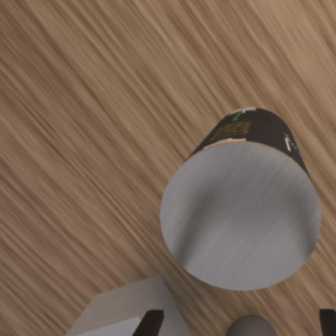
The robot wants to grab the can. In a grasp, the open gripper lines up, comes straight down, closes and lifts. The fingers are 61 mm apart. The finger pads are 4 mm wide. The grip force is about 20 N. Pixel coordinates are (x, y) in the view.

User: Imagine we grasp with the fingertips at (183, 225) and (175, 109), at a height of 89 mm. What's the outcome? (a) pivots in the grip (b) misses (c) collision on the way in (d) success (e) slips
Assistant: e
